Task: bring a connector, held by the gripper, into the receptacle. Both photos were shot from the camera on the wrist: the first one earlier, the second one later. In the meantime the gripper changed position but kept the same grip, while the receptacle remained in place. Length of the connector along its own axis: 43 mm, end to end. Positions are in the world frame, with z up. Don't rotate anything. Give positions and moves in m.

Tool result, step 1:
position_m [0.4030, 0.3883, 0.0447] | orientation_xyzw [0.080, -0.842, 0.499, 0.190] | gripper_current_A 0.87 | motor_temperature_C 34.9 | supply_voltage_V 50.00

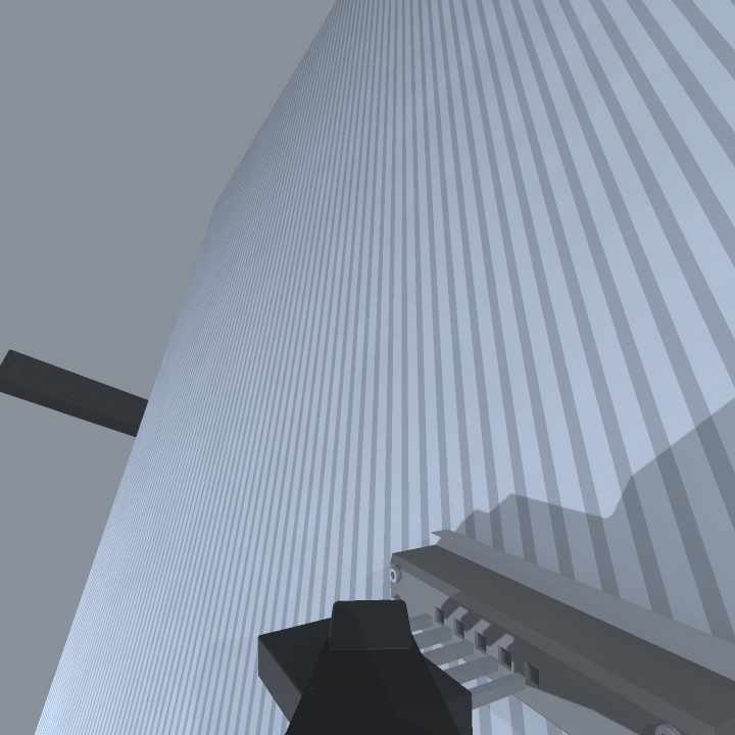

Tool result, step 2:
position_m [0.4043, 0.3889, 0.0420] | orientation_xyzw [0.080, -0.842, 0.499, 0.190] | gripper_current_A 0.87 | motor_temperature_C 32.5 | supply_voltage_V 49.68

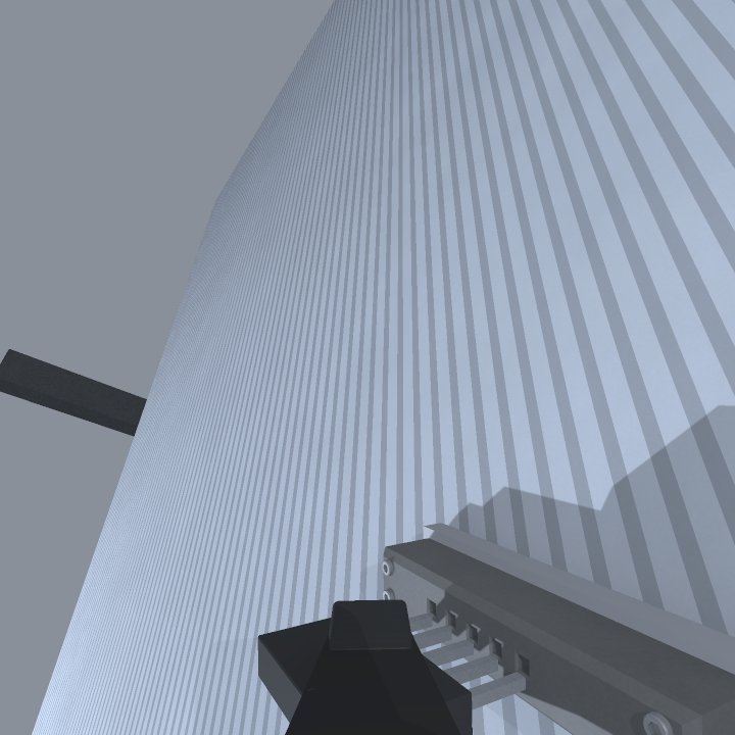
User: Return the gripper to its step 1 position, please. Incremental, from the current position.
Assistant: [-0.0013, -0.0006, 0.0027]
